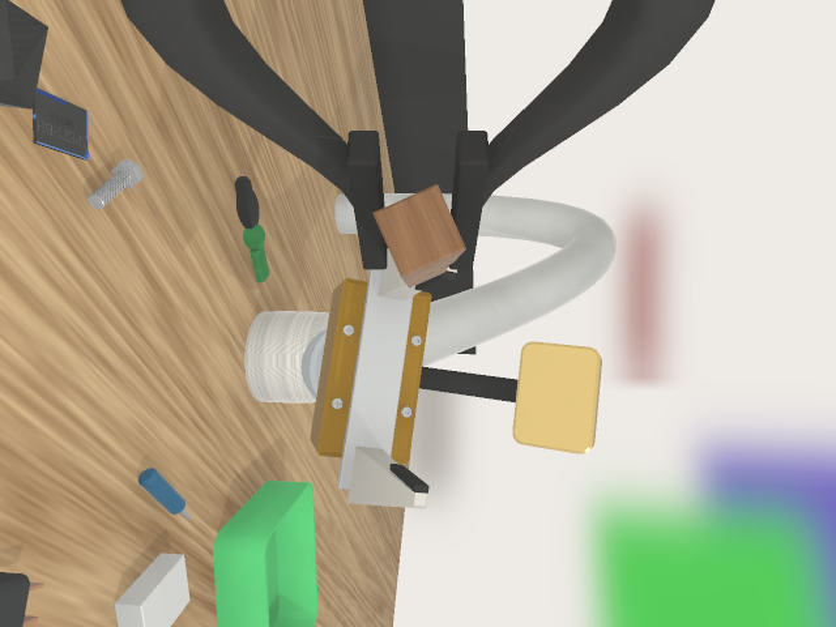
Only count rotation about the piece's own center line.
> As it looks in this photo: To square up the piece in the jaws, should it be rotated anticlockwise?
No
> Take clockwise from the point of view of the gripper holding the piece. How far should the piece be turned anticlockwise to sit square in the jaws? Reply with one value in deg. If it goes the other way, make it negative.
-24
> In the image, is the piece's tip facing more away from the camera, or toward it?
Away
